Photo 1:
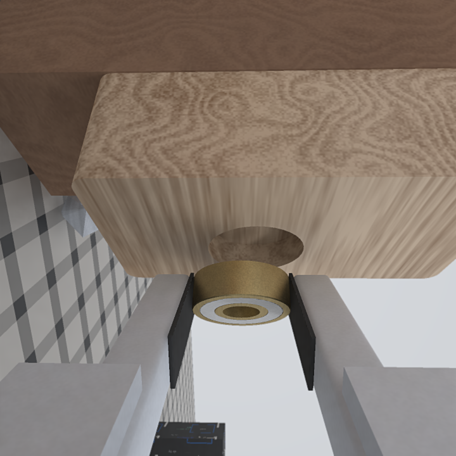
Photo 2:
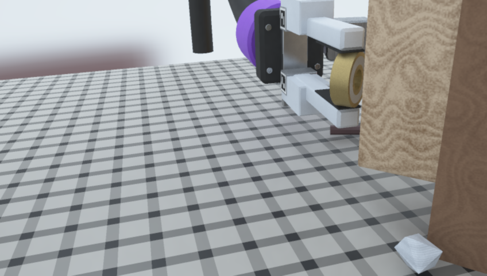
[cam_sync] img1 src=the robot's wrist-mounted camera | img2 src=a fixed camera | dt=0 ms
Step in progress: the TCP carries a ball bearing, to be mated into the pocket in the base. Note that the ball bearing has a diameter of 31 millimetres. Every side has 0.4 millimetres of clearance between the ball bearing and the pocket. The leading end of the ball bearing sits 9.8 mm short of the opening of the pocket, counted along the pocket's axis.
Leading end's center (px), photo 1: [241, 280]
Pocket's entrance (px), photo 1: [255, 250]
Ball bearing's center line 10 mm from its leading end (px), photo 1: [241, 310]
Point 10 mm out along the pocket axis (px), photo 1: [256, 278]
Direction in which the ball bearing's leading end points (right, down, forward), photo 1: [0.02, -0.87, 0.50]
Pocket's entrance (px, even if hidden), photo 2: [377, 71]
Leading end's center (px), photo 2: [358, 79]
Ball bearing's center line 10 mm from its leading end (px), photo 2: [341, 78]
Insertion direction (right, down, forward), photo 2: [0.84, 0.18, -0.52]
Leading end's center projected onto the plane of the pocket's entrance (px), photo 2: [375, 81]
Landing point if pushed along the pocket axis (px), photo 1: [241, 253]

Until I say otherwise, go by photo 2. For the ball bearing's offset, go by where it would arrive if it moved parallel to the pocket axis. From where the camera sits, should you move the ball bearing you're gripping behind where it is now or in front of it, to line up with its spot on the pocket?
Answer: Behind
